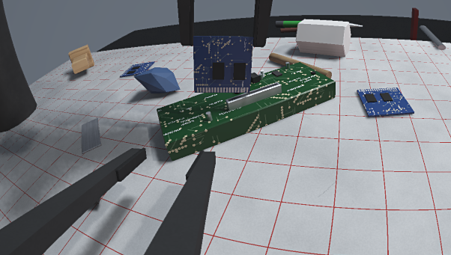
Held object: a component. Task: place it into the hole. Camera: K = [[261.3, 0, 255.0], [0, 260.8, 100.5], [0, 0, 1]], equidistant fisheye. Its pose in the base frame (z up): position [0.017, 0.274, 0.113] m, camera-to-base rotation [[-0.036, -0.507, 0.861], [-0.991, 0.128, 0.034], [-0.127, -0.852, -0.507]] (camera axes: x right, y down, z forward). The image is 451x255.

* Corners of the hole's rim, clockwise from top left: [227, 99], [276, 83], [278, 84], [229, 101]

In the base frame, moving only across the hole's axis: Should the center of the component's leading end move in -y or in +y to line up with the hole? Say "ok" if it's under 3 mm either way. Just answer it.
-y

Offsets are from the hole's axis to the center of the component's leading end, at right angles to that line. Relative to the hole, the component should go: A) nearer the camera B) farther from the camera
B

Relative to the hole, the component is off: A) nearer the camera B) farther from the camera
A

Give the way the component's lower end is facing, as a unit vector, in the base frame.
[-0.08, 0.20, -0.98]

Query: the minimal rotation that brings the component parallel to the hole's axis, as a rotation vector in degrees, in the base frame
[-11, -5, 0]

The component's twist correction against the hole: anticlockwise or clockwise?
The twist correction is anticlockwise.

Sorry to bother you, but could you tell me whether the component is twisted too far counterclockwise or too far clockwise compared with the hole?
Clockwise
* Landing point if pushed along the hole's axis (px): [223, 100]
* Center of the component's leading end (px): [222, 92]

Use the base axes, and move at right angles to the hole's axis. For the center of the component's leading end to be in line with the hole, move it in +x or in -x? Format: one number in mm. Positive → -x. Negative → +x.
-7.0
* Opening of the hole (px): [253, 91]
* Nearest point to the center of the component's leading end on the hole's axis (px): [252, 83]

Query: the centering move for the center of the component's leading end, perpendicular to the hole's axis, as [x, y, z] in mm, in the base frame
[7.0, -21.4, 0.0]
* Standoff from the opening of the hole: 6.7 mm
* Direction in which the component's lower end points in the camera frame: [-0.07, 0.90, 0.43]
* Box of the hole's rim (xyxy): [227, 83, 278, 101]

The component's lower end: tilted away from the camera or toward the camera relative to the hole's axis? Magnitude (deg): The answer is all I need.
4° toward

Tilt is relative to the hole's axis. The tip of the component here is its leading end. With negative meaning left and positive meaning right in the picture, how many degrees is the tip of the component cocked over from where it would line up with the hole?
-12°

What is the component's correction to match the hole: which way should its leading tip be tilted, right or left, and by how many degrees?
Right, 12 degrees
